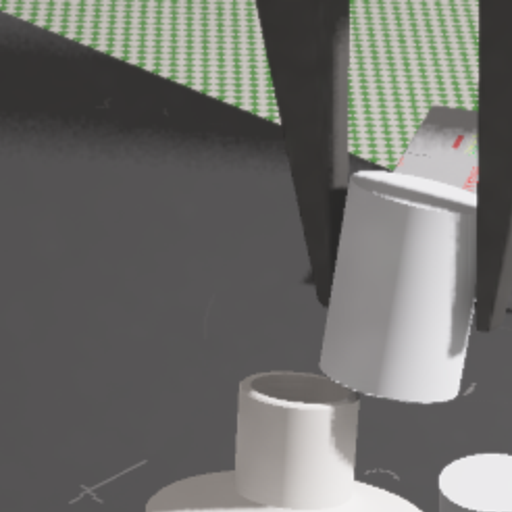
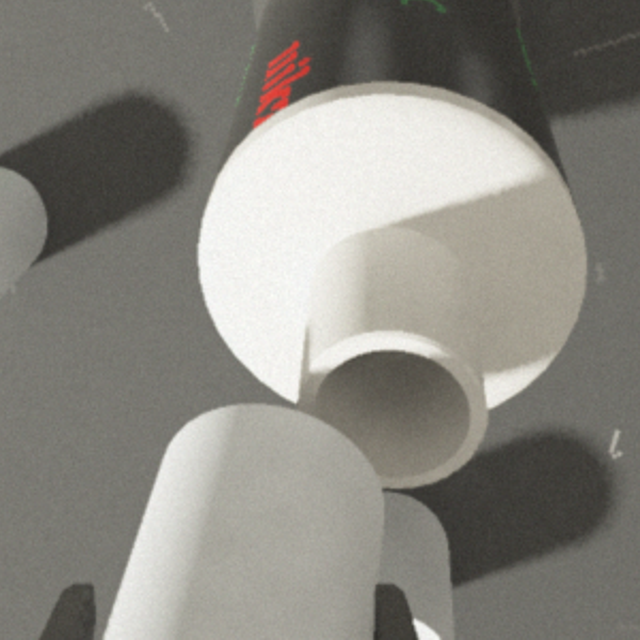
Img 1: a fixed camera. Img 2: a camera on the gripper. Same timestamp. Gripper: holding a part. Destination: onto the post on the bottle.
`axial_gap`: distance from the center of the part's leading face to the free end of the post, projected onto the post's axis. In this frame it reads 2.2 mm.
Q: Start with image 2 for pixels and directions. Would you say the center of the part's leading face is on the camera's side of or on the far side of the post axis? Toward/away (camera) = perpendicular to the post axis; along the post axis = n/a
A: far side
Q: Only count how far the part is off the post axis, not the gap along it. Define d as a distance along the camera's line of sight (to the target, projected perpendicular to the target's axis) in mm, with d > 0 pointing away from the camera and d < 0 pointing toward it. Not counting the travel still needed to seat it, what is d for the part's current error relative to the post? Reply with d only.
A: 8
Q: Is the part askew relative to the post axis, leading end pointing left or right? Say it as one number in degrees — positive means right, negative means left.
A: +4
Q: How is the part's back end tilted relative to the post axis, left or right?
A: left
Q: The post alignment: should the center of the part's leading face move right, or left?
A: right
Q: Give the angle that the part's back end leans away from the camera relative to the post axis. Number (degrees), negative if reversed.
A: +3
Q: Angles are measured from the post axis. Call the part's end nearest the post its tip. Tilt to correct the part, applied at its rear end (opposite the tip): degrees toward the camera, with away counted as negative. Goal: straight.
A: 3°
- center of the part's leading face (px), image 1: [389, 380]
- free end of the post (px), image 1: [299, 388]
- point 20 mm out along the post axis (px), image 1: [307, 257]
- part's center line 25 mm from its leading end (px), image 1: [417, 219]
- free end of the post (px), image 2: [391, 414]
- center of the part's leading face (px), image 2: [272, 491]
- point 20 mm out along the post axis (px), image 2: [393, 625]
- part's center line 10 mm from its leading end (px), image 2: [250, 595]
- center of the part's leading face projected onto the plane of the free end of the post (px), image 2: [274, 471]
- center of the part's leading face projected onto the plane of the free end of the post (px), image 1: [387, 394]
